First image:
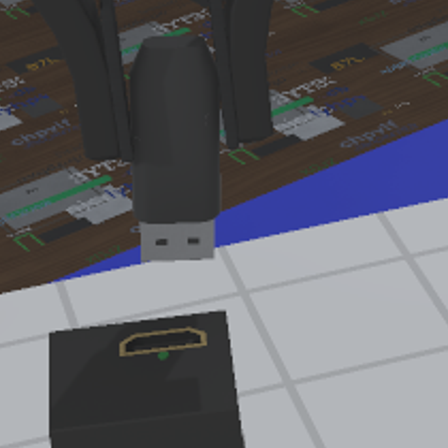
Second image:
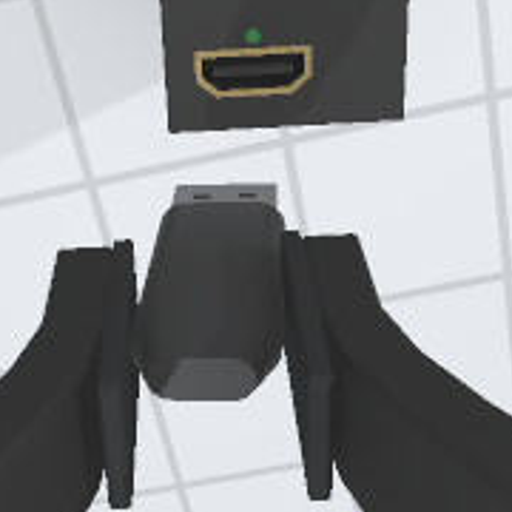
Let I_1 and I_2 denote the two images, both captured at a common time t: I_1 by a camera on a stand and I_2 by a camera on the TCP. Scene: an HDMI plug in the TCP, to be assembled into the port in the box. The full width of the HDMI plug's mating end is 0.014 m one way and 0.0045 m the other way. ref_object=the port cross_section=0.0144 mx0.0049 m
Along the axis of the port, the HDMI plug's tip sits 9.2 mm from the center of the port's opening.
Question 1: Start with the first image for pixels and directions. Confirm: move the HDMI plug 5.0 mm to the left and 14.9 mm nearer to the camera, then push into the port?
Not yet. Tilt the HDMI plug's tail end 6° to the left, pivoting on its tip. Then make that move, and push it straight in.
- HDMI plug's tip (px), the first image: (177, 255)
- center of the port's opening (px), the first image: (162, 341)
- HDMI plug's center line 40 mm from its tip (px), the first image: (174, 65)
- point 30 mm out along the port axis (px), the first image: (142, 202)
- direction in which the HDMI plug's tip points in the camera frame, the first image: [0.01, 0.88, 0.47]
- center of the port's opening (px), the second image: (253, 72)
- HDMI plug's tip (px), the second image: (227, 198)
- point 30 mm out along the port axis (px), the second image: (269, 151)
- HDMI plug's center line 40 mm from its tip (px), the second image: (204, 354)
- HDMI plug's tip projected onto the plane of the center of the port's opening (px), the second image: (224, 172)
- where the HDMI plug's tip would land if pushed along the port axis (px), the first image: (182, 296)
